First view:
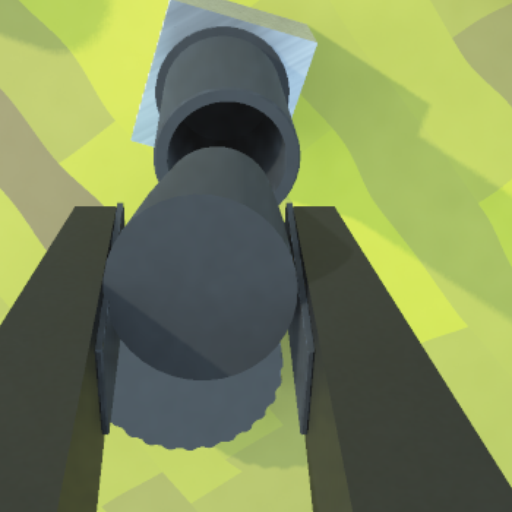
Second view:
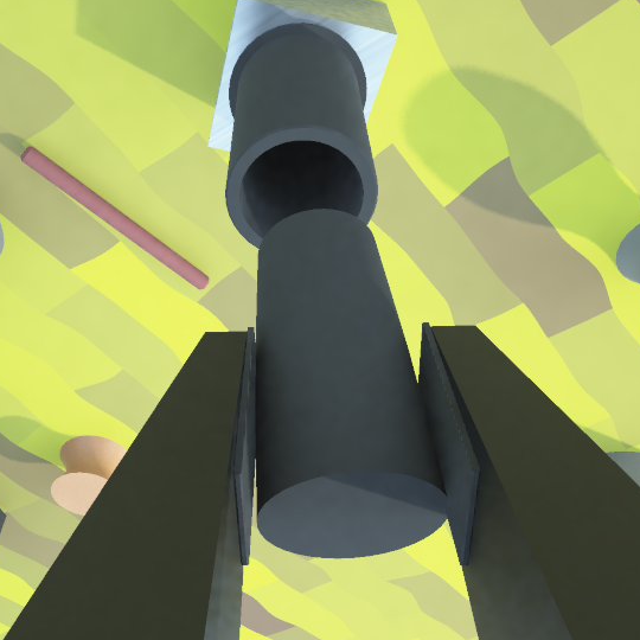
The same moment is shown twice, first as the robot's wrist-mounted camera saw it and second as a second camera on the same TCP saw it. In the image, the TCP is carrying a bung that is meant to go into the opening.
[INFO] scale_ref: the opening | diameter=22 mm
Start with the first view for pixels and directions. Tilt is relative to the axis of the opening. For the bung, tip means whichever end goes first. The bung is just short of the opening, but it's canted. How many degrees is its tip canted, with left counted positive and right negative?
-3°

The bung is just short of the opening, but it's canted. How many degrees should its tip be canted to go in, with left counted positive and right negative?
+3°

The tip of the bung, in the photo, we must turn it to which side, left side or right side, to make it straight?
left

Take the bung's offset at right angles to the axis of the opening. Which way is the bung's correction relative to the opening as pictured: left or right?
Right

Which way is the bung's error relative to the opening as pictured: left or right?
Left

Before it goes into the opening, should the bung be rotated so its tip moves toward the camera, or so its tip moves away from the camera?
It should be rotated so its tip moves toward the camera.

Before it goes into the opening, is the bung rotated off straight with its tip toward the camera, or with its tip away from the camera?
It's rotated with its tip away from the camera.

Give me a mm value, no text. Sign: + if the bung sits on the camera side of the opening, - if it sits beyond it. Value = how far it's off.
-0.6
